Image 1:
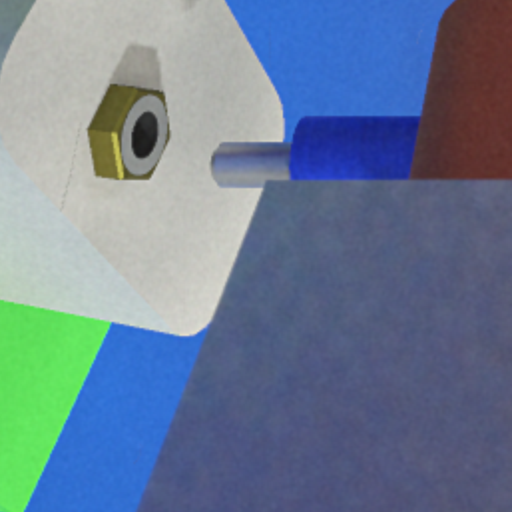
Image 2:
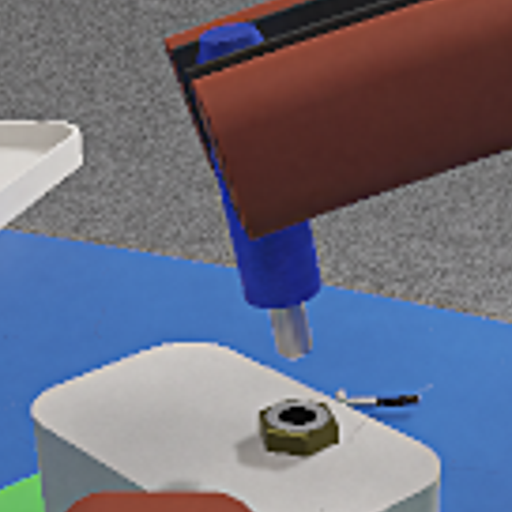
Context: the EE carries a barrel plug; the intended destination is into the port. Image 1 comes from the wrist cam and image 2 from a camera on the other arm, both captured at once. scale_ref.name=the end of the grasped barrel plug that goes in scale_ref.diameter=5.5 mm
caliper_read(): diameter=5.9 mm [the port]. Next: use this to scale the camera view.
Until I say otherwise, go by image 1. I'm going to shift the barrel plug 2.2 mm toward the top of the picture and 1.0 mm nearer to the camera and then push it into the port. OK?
No. Swing the barrel plug's back end 8 degrees toward the bottom of the picture and 7 degrees nearer to the camera, pivoting on its tip. Then make that move, and push it straight in.

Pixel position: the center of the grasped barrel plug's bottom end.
(216, 165)

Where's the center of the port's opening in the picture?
(144, 135)

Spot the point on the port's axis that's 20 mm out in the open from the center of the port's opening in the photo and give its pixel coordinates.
(293, 158)

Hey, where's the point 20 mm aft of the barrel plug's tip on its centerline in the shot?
(378, 165)

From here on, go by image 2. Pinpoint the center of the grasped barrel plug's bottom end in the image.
(295, 352)

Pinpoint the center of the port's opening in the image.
(297, 416)

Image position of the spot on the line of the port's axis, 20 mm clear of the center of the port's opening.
(296, 296)

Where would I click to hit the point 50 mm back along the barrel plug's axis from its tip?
(229, 40)

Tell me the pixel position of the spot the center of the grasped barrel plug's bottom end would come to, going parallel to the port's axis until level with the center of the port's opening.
(296, 408)

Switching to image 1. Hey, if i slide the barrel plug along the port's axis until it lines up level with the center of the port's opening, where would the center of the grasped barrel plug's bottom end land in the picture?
(145, 153)
